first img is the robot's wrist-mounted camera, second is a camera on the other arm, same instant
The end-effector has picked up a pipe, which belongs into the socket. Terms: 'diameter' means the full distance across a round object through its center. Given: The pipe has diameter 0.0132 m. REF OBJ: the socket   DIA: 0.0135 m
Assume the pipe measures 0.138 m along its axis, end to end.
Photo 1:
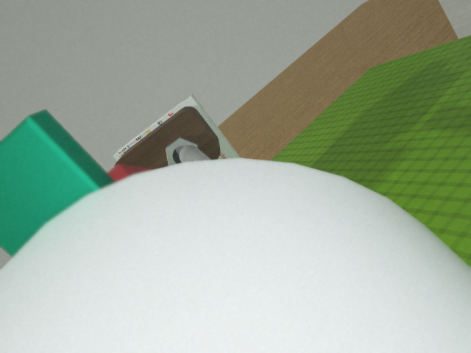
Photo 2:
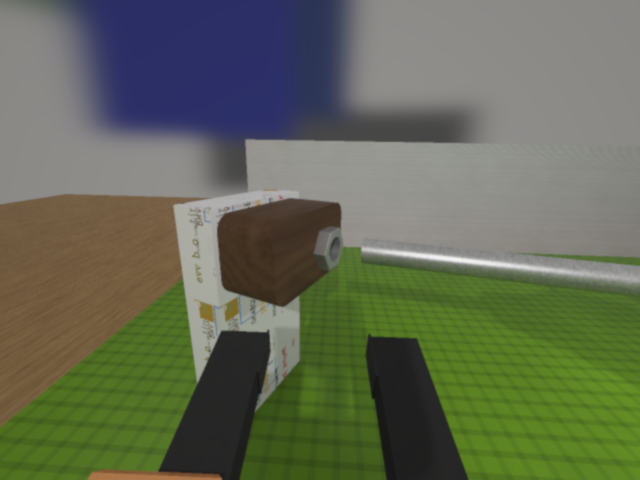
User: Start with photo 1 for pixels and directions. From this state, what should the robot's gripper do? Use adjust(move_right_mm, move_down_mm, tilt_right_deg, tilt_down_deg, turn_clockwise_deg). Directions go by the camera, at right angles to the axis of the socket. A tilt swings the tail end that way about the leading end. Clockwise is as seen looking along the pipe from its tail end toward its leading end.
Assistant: adjust(-5.1, 3.4, -8, 6, 0)
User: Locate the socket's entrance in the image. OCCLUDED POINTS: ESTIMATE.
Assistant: (182, 155)
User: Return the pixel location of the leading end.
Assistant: (189, 155)
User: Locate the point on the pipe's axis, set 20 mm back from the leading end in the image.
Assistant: (193, 159)
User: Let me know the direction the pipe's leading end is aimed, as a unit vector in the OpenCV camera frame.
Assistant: [-0.21, -0.17, 0.96]
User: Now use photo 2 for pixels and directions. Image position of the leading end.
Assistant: (363, 250)
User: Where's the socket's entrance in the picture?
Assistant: (335, 249)
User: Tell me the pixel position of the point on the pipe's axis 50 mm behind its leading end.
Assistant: (465, 262)
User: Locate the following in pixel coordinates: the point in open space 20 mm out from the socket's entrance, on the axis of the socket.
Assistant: (371, 255)
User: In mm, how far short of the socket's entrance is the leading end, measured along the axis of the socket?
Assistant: 14 mm
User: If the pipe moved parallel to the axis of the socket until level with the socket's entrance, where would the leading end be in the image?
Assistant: (339, 246)
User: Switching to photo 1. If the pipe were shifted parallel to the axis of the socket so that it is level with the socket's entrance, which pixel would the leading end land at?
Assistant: (190, 150)
